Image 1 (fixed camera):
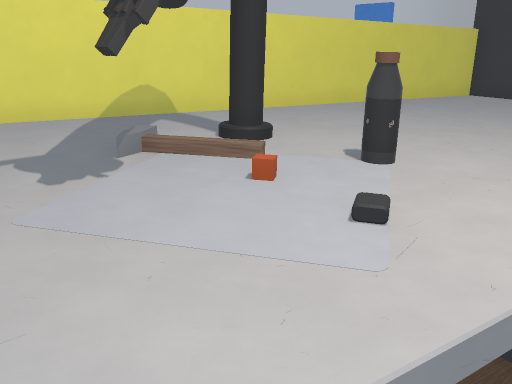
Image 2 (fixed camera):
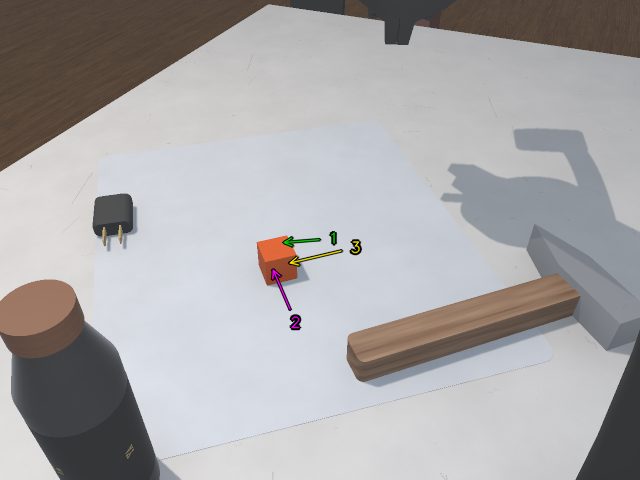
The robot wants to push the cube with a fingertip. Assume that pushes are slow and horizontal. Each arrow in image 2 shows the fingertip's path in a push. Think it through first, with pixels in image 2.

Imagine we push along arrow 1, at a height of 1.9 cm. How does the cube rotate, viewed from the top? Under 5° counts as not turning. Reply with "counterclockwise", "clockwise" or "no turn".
Center of mass: (277, 260)
Path: (319, 239) to (284, 242)
Looking along the push, its line passes 1.2 cm right of the center of mass.
Pushing on the right turns it counterclockwise.
Answer: counterclockwise
